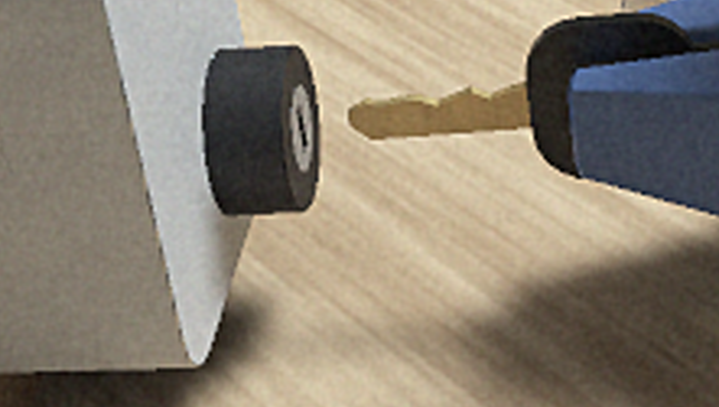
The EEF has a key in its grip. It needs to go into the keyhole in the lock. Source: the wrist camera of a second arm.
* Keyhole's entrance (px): [301, 128]
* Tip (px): [349, 117]
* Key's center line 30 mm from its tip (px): [543, 102]
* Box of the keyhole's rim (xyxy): [296, 102, 307, 154]
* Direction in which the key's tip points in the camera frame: [-0.98, 0.08, 0.20]
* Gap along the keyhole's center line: 7.7 mm
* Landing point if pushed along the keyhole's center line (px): [301, 119]
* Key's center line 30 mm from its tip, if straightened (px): [543, 106]

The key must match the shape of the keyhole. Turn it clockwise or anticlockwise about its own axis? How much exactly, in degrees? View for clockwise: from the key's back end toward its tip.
Unclear from this view: somewhere between 9 deg clockwise and 23 deg anticlockwise. A closer look or another angle would help.
